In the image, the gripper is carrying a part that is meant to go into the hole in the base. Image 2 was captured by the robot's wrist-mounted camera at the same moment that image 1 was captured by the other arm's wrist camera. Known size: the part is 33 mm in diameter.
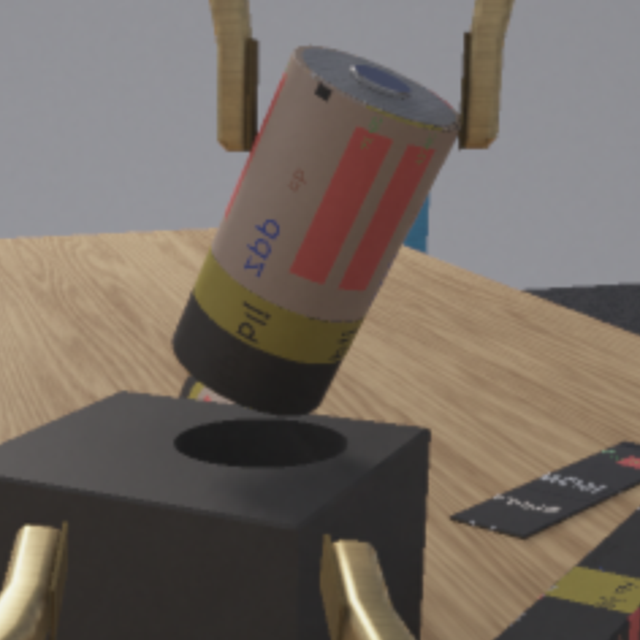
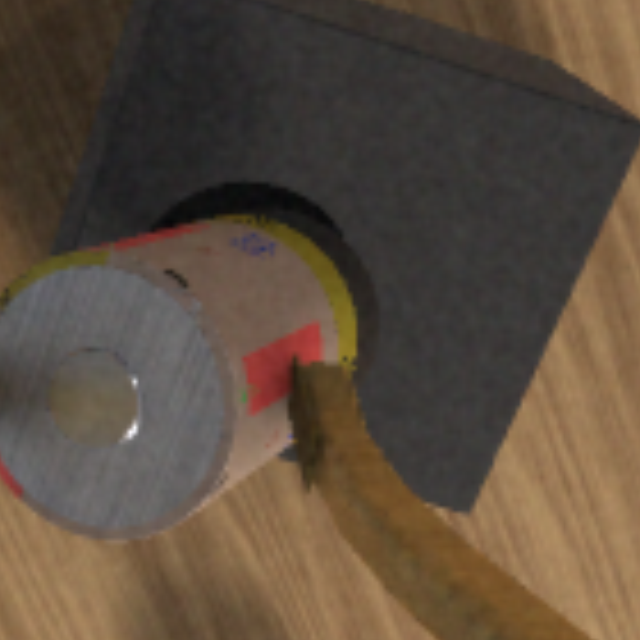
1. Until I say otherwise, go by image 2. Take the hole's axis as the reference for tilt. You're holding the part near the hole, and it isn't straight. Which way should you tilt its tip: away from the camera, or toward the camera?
toward
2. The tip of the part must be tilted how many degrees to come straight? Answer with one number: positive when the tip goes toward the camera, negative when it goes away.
+17°
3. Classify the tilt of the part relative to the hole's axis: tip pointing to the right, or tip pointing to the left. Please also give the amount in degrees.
20° right
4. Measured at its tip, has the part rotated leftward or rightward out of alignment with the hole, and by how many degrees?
Rightward, 20°
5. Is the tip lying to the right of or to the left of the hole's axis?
right
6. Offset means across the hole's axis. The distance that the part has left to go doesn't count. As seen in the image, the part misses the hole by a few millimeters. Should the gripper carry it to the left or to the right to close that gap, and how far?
To the left, 2.8 mm
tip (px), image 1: (246, 369)
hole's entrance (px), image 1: (260, 441)
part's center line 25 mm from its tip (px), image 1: (297, 261)
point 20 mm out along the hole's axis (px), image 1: (261, 346)
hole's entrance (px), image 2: (242, 292)
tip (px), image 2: (269, 320)
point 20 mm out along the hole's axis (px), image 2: (253, 337)
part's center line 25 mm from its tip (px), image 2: (210, 347)
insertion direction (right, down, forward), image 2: [0.04, -0.34, 0.94]
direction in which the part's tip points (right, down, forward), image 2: [0.45, -0.14, 0.88]
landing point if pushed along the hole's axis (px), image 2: (260, 286)
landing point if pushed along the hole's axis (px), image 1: (246, 442)
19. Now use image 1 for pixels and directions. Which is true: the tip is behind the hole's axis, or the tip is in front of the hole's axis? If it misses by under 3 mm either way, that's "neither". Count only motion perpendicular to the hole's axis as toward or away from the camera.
neither
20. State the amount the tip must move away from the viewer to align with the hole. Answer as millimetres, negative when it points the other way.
0.6
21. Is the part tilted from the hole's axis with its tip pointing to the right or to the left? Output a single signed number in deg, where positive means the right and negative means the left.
-22
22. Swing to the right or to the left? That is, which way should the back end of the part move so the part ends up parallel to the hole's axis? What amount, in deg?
22° left
